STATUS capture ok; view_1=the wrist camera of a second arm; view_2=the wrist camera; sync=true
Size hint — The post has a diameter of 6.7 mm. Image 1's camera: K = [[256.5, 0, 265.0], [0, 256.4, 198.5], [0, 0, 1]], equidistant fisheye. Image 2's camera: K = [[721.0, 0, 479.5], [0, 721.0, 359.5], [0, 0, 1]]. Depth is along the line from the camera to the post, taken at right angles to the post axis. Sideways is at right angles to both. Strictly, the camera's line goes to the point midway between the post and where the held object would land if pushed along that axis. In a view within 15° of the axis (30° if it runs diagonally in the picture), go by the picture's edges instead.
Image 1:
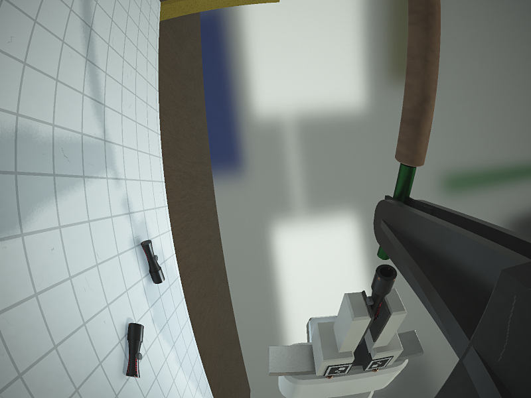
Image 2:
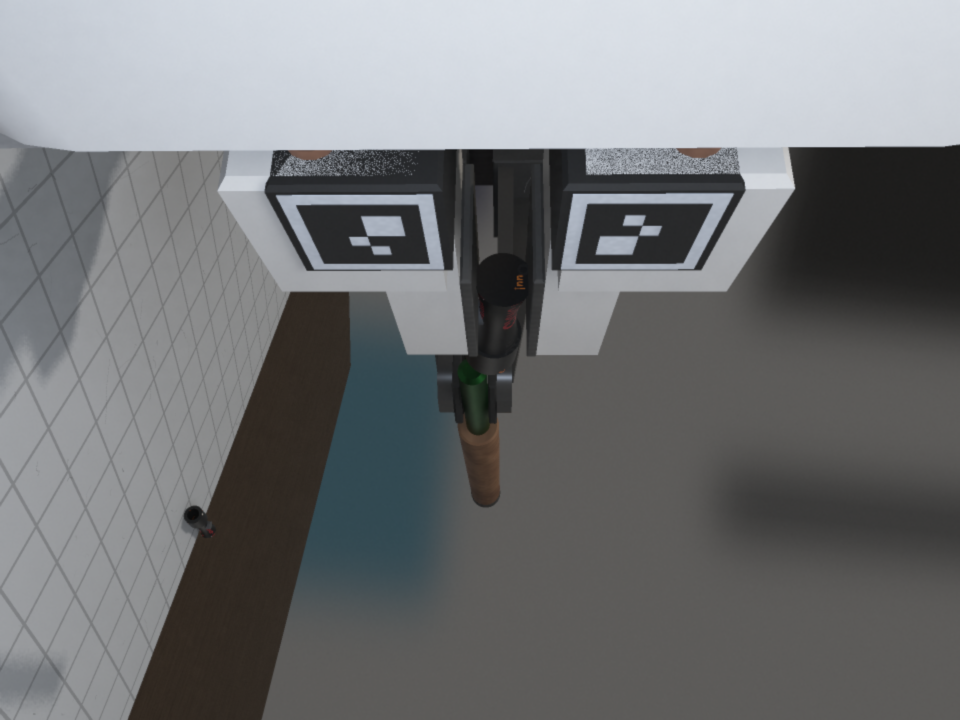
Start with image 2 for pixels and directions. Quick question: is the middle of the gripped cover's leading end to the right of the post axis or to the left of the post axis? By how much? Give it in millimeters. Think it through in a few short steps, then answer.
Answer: Leading end at (490, 350), post at (472, 369)
Gap along the axis ≈ 8.9 mm
Pushed straight on, it lands at (490, 365)
Its miss has a component of 19.0 px to the right
Scale that way ≈ 4.47 px/mm
Offset = 19.0 / 4.47 = 4.3 mm
Answer: Right, 4.3 mm

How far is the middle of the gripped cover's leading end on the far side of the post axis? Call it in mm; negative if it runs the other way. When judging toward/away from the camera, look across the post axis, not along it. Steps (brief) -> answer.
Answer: Image 2: leading end at (490, 350), post at (472, 369)
Image 1: leading end at (386, 271), post at (383, 257)
Let g be the gap along the axis, d the offset away from image 2's camera, and s the offset to the right in image 2
s ≈ 4.3 mm
In image 2 it looks 3.6 mm out along the axis: 0.34 g + 0.94 d - 0.04 s = 3.6
In image 1 it looks 6.3 mm out along the axis: 0.8 g + 0.53 d - 0.29 s = 6.3
Solving: g = 8.9 mm, d = 0.8 mm
Answer: 0.8

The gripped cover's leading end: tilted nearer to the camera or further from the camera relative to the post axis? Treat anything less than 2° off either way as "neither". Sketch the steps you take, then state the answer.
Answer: Leading end at (490, 350)
30 mm back along its center line: (500, 295)
If it were straight, that would be at (487, 287)
The difference has a component of 9.1 px nearer to the camera
At about 5.22 px/mm, that's 9.1 / 5.22 = 1.7 mm
Its back end leans asin(1.7 / 30) = 3° that way, so its leading end points further from the camera
Answer: Further

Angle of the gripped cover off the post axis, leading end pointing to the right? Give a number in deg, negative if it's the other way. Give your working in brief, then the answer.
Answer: Leading end at (490, 350)
30 mm back along its center line: (500, 295)
If it were straight, that would be at (487, 287)
The difference has a component of 12.2 px to the right
At about 5.78 px/mm, that's 12.2 / 5.78 = 2.1 mm
Its back end leans asin(2.1 / 30) = 4° that way, so its leading end points to the left
Answer: -4

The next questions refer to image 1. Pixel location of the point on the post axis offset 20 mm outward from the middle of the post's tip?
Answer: (372, 286)

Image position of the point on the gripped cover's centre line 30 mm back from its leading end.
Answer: (373, 307)

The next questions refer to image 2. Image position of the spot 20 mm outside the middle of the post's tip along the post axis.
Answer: (468, 335)

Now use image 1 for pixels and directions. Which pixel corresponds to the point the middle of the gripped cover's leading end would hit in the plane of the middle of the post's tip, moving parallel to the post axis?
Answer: (391, 257)

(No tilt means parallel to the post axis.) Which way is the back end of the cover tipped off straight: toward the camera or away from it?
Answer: The back end is tipped away from the camera.

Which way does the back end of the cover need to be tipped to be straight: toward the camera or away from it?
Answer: The back end needs to be tipped toward the camera.
